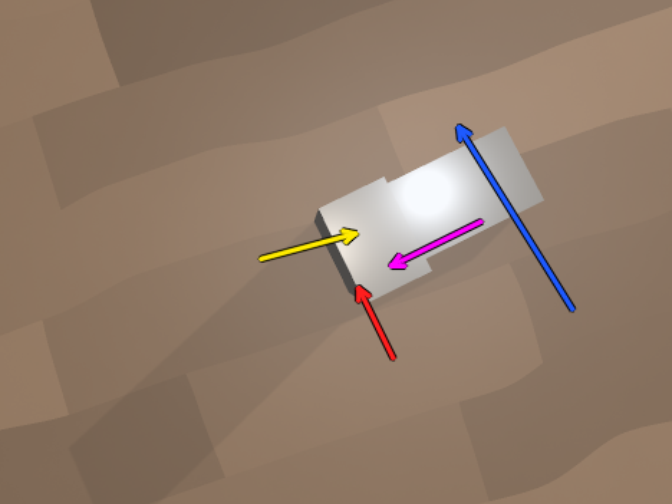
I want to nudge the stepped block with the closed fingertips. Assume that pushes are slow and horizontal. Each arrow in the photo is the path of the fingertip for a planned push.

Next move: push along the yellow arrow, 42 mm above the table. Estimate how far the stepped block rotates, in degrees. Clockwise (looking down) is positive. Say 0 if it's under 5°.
0
